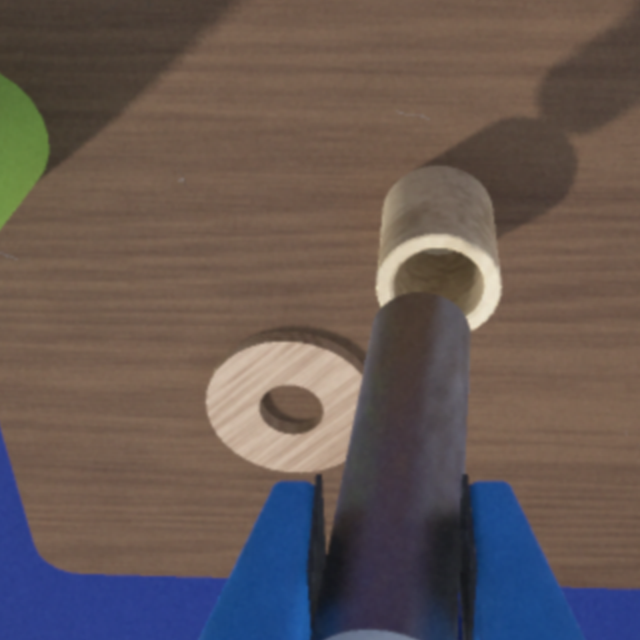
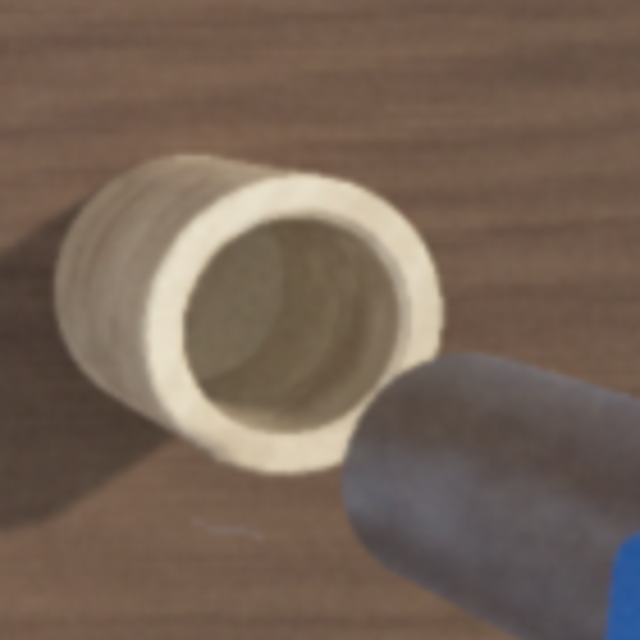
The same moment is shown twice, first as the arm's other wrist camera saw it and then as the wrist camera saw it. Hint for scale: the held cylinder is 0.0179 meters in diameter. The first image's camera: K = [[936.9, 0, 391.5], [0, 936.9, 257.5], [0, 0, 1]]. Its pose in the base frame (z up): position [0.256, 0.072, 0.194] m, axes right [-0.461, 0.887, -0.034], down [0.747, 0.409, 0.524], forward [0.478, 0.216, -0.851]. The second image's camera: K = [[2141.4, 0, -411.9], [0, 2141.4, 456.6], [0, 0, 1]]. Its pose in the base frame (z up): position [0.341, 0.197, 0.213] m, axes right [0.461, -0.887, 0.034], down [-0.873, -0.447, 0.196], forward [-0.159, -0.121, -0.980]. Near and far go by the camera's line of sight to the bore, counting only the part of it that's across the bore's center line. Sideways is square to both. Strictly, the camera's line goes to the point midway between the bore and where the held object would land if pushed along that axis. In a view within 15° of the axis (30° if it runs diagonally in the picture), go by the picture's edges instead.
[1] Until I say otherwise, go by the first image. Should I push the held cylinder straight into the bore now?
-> No. Swing the held cylinder's tail end 4° right, pivoting on its tip. Shift the held cylinder 3.4 mm right and 7.3 mm away from the camera. Then guide it straight in.
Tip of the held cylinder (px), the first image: (421, 333)
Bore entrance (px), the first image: (438, 288)
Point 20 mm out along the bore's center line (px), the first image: (439, 347)
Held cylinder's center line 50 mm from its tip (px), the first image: (394, 550)
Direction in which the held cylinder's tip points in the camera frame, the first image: [0.10, -0.52, 0.85]
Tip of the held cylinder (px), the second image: (455, 469)
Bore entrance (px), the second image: (294, 327)
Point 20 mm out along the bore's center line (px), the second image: (386, 363)
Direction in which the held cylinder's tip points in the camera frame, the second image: [-0.10, -0.20, 0.97]
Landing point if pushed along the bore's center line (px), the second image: (328, 410)
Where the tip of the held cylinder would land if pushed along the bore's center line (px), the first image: (422, 258)
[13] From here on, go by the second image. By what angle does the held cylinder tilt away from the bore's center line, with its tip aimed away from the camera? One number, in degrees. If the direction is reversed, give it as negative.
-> -3
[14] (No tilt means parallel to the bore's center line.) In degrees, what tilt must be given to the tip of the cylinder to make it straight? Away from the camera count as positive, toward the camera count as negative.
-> +3°
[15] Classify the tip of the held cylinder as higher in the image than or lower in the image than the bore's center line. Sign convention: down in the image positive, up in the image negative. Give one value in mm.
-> 5.3
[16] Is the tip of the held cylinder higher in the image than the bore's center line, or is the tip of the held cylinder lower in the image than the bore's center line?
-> Lower
